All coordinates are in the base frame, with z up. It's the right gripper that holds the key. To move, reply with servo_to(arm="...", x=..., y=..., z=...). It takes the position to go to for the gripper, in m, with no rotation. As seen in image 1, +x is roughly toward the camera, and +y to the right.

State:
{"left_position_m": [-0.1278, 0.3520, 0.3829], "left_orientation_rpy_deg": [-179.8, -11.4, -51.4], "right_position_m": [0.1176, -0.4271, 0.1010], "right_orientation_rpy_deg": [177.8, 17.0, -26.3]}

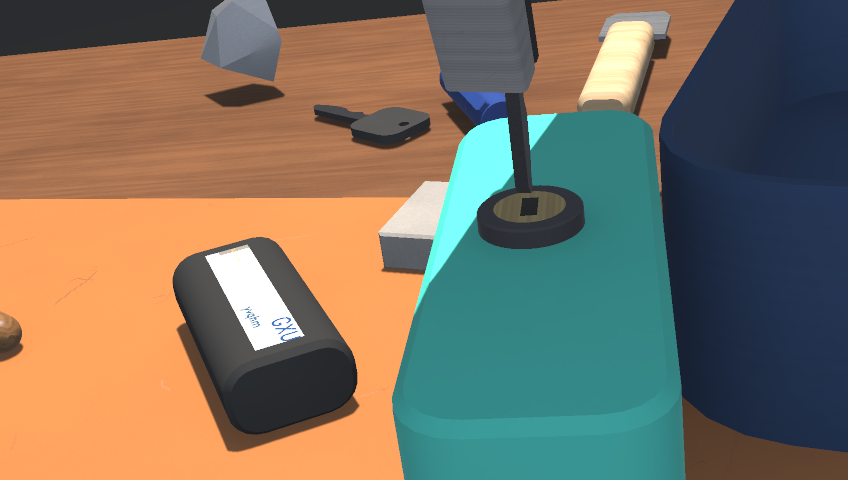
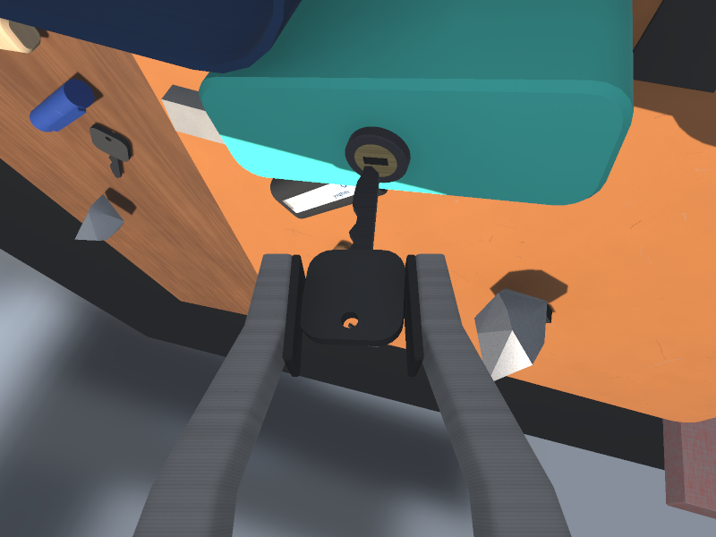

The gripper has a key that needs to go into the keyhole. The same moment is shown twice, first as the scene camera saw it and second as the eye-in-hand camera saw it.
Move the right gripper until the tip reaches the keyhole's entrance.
servo_to(arm="right", x=0.1193, y=-0.4269, z=0.0983)
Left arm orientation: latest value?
[-179.8, -11.4, -51.4]
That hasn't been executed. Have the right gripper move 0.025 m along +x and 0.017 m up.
servo_to(arm="right", x=0.1426, y=-0.4271, z=0.1180)
